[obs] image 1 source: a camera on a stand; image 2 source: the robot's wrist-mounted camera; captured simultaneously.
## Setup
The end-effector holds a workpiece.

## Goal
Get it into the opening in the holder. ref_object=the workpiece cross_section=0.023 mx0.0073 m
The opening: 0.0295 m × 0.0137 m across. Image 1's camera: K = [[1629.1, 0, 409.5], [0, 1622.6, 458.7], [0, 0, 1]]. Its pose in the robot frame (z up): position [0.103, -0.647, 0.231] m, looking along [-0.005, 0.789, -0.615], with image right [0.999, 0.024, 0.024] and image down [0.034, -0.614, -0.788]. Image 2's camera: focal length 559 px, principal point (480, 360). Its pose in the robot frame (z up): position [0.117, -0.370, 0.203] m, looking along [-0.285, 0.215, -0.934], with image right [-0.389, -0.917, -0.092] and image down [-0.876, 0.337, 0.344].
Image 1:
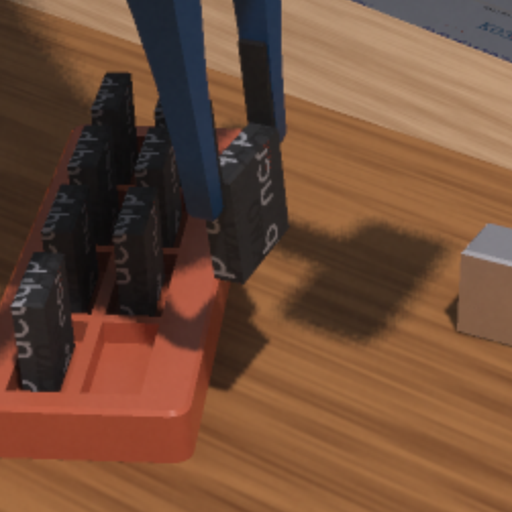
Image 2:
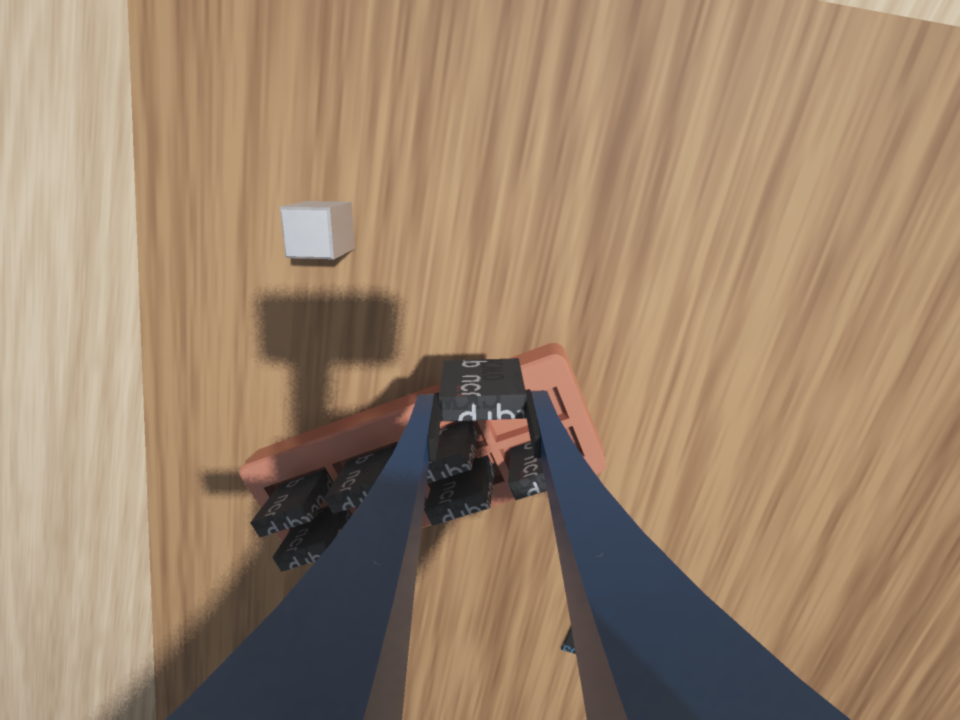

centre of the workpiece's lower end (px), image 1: (253, 255)
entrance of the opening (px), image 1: (120, 357)
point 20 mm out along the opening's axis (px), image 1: (113, 284)
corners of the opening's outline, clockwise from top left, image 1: (102, 322), (159, 324), (140, 395), (79, 393)
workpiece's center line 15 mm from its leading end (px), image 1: (245, 198)
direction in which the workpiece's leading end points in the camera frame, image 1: [0.04, 0.73, 0.68]
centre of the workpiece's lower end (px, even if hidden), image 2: (481, 369)
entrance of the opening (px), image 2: (525, 415)
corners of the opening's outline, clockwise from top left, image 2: (482, 412), (556, 386), (569, 418), (496, 442)
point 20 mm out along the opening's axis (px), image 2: (524, 441)
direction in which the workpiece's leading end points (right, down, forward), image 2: [-0.01, -0.37, 0.93]
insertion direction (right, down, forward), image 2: [0.09, -0.34, 0.93]
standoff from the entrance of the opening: 28 mm
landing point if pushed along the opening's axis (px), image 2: (488, 341)
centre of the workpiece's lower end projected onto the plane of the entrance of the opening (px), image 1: (257, 358)
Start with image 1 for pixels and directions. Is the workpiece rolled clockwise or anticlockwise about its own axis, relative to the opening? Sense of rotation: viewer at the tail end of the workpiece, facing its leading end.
clockwise
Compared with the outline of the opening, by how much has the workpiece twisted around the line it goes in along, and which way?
Clockwise, 21°.
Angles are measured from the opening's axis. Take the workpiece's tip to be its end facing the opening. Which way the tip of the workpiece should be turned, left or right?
It should be turned to the left.
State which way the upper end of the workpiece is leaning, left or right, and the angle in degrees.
Left, 4 degrees
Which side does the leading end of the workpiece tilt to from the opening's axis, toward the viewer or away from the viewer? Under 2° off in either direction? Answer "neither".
away
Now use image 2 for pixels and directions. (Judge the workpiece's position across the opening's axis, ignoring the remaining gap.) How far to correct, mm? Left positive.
-17 mm
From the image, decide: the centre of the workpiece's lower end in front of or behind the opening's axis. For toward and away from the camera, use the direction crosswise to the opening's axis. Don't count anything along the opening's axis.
in front
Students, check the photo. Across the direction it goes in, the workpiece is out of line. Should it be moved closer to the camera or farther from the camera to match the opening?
Farther
